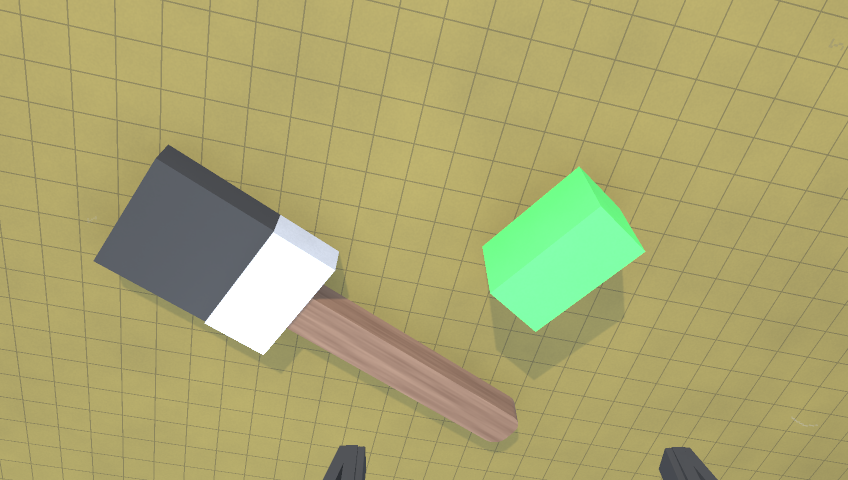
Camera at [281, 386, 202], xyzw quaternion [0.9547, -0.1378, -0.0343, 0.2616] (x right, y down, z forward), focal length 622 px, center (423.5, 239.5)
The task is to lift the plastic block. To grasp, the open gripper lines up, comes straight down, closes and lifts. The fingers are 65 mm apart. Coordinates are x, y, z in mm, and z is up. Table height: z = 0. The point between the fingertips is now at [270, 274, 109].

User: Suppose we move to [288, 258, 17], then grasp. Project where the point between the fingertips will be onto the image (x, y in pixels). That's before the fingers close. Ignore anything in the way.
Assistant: [540, 268]

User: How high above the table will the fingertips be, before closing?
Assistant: 17 mm

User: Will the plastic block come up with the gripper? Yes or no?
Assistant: Yes

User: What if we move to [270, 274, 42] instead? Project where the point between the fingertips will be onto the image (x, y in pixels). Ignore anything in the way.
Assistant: [485, 283]

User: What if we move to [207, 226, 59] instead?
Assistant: [344, 466]
